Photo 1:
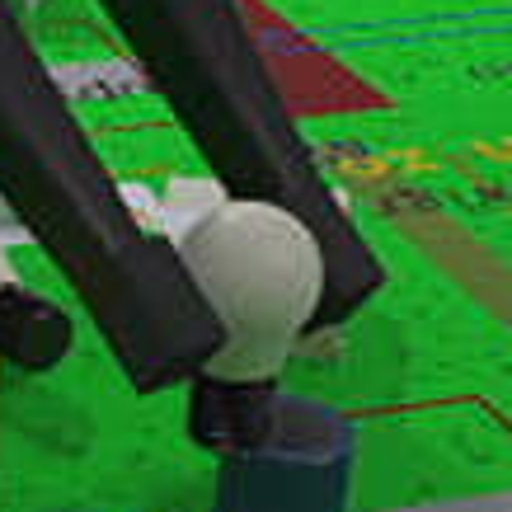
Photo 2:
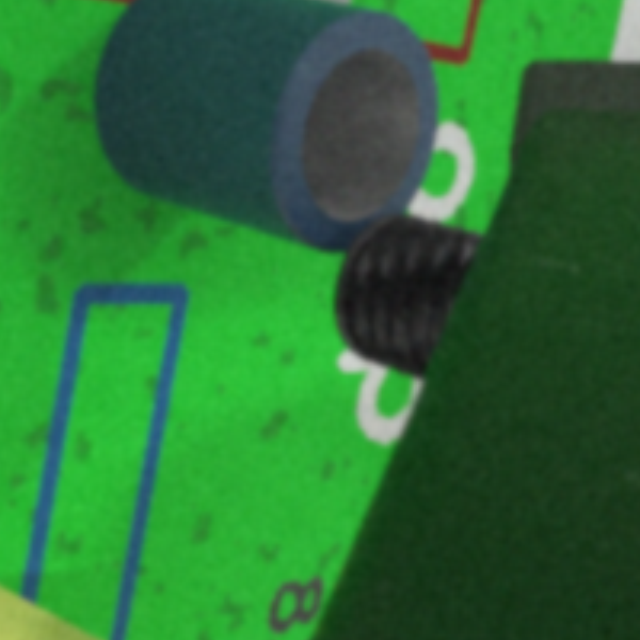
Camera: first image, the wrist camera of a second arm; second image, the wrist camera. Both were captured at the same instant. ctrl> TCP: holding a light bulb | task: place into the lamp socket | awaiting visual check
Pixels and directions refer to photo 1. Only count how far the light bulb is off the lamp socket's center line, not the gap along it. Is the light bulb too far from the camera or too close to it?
Too close to the camera, by 8.0 mm.
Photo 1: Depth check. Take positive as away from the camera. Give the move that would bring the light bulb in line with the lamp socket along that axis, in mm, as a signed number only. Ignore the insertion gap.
+8.0
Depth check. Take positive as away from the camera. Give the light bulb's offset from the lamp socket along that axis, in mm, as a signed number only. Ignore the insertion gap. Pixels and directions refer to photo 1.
-8.0
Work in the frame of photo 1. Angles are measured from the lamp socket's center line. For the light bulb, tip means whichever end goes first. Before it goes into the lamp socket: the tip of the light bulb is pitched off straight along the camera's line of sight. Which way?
Toward the lens
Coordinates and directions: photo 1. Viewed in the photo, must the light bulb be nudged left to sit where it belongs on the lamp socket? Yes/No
No
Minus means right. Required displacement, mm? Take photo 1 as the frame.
-8.2 mm
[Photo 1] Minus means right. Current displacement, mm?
8.2 mm
